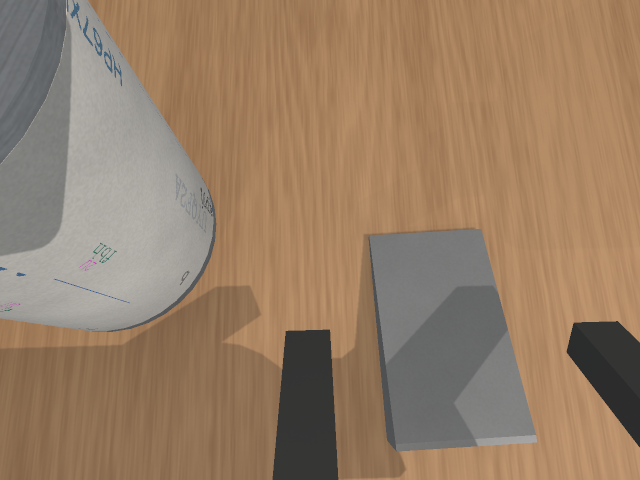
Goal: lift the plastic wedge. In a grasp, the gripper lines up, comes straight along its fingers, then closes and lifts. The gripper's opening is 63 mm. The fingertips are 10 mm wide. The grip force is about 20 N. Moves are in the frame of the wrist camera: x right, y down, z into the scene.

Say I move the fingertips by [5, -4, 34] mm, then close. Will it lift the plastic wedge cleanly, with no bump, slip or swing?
Yes.

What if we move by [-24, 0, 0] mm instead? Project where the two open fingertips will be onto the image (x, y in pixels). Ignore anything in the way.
[239, 343] and [478, 336]

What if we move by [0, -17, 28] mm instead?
[328, 271] and [522, 266]

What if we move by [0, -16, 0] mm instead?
[330, 284] and [568, 277]
